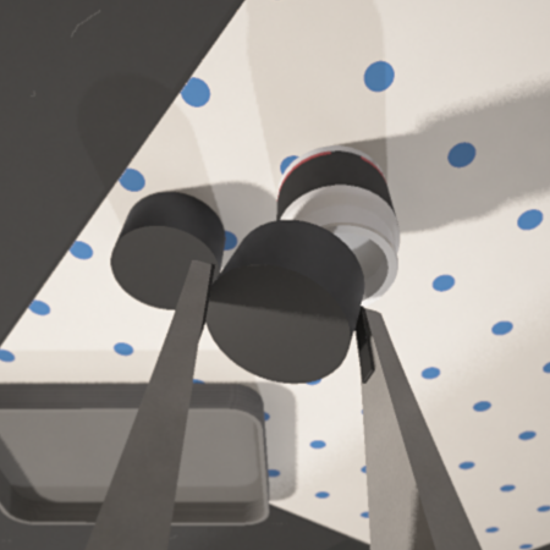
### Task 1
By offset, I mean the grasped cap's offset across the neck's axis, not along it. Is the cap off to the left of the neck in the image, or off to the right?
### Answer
It's off to the left.
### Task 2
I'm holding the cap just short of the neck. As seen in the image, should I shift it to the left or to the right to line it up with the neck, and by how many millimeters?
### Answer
To the right, 13.1 mm
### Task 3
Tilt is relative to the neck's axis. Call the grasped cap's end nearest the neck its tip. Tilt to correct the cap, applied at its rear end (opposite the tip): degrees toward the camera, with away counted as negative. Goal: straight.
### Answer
-6°
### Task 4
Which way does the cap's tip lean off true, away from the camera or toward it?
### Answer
Away
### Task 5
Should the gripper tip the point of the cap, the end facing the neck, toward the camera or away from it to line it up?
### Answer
Toward the camera
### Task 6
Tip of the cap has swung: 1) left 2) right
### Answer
2
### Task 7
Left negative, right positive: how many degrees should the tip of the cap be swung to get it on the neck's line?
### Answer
-15°
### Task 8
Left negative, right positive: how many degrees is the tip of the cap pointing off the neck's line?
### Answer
15°
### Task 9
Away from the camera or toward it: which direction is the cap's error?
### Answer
Toward the camera.
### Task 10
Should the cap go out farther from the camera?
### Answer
Yes
